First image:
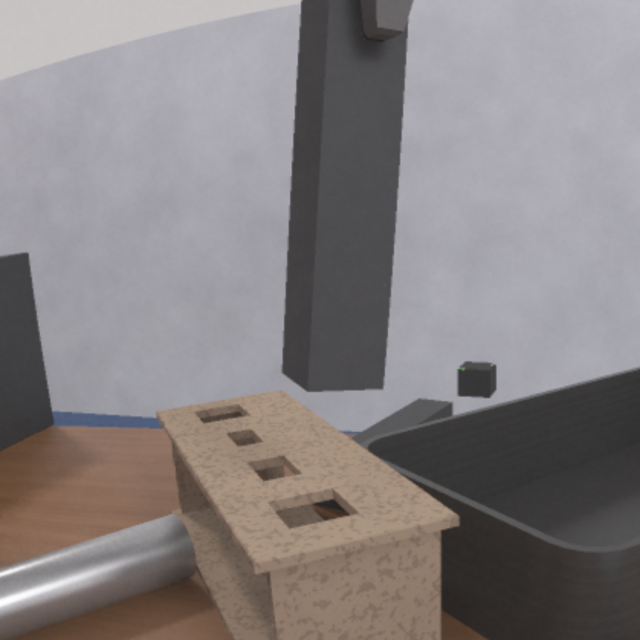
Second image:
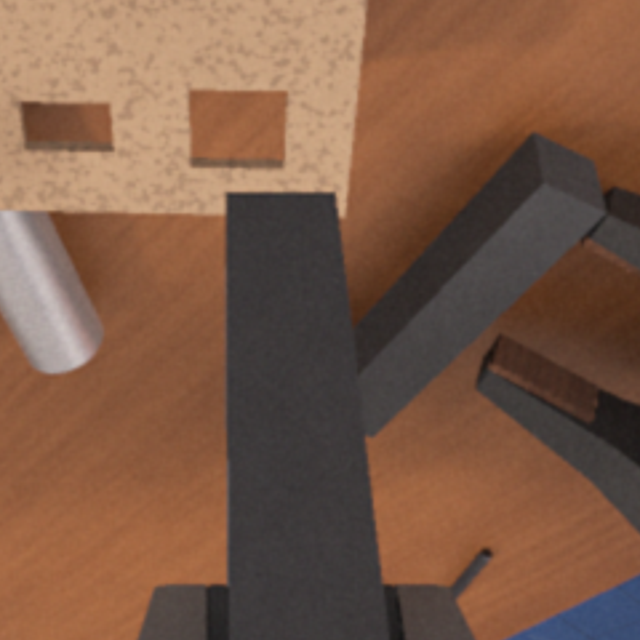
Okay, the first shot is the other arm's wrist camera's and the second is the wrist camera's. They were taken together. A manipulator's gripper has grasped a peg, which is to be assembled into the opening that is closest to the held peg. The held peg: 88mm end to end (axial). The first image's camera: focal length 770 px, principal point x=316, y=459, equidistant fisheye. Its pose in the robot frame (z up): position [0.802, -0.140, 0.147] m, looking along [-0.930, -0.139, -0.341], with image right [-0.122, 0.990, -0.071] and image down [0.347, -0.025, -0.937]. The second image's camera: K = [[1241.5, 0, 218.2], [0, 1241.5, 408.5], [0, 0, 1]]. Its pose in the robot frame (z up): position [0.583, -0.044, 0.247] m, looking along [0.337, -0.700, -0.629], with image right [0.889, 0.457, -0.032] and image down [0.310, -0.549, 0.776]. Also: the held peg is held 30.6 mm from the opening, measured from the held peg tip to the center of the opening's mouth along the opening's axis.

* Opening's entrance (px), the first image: x=312, y=507
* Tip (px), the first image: x=331, y=380
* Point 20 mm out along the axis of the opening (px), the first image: x=305, y=423
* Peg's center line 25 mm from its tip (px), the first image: x=338, y=261
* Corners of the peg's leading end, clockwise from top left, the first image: x=281, y=373, x=352, y=371, x=383, y=389, x=307, y=392
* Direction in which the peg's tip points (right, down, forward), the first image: [-0.05, 0.94, 0.33]
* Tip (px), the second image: x=278, y=236
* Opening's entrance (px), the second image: x=237, y=130
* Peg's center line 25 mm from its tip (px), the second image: x=285, y=343
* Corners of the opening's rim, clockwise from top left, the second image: x=188, y=89, x=288, y=91, x=284, y=169, x=190, y=167
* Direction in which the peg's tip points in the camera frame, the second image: [0.00, -0.69, 0.72]
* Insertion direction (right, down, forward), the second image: [0.03, -0.78, 0.63]
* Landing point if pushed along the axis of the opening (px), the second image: x=279, y=111
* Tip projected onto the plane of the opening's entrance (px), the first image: x=340, y=515
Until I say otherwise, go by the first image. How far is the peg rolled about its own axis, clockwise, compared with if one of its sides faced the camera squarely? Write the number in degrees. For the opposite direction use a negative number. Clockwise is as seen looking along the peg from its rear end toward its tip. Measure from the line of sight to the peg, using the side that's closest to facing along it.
-22
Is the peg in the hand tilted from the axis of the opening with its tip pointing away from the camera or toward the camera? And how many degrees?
Toward, 1°
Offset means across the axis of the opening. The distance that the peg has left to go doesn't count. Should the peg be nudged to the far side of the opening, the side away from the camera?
Yes
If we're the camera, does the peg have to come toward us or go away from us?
away from us
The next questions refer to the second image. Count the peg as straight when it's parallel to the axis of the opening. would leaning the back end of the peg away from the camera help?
yes
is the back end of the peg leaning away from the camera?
no
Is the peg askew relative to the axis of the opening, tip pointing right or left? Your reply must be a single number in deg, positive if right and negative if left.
-2
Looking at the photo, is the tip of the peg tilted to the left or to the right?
To the left.
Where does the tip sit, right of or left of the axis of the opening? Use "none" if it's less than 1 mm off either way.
Right
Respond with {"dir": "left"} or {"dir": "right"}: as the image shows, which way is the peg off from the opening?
{"dir": "right"}
